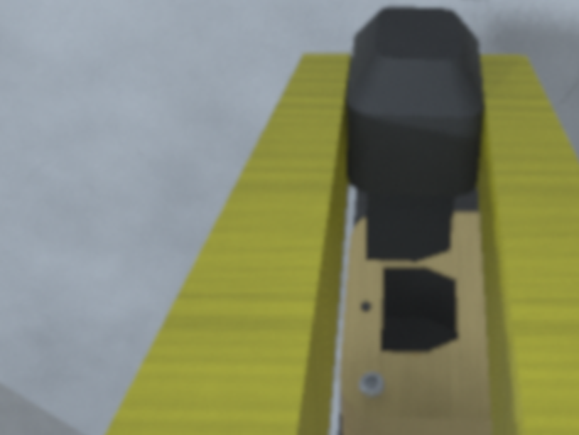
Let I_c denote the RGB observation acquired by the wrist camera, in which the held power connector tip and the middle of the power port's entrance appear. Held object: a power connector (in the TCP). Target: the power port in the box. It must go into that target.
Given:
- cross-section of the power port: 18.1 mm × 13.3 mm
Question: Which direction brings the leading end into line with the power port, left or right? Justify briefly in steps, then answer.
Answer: Leading end at (408, 223), power port at (419, 308)
Gap along the axis ≈ 26.2 mm
Pushed straight in, it lands at (407, 327)
Its miss has a component of 11.3 px left
Scale that way ≈ 5.75 px/mm
Offset = 11.3 / 5.75 = 2.0 mm
Answer: Right

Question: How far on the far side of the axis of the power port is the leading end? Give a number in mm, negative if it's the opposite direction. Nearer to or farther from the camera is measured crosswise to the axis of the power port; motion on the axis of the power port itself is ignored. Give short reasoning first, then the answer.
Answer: Leading end at (408, 223), power port at (419, 308)
Gap along the axis ≈ 26.2 mm
Pushed straight in, it lands at (407, 327)
Its miss has a component of 19.4 px closer to the camera
Scale that way ≈ 4.81 px/mm
Offset = 19.4 / 4.81 = 4.0 mm
Answer: -4.0

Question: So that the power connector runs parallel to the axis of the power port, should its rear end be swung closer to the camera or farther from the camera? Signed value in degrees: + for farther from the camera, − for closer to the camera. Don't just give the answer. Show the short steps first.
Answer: Leading end at (408, 223)
30 mm back along its center line: (416, 60)
If it were straight, that would be at (409, 74)
The difference has a component of 14.5 px farther from the camera
At about 4.51 px/mm, that's 14.5 / 4.51 = 3.2 mm
Its rear end leans asin(3.2 / 30) = 6° that way, so its leading end points closer to the camera
Answer: -6

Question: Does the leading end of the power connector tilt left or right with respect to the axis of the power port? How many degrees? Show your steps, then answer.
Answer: Leading end at (408, 223)
30 mm back along its center line: (416, 60)
If it were straight, that would be at (409, 74)
The difference has a component of 7.1 px right
At about 7.18 px/mm, that's 7.1 / 7.18 = 1.0 mm
Its rear end leans asin(1.0 / 30) = 2° that way, so its leading end points left
Answer: Left, 2 deg

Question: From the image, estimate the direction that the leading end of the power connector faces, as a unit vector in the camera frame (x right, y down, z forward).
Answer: [-0.03, 0.86, 0.50]
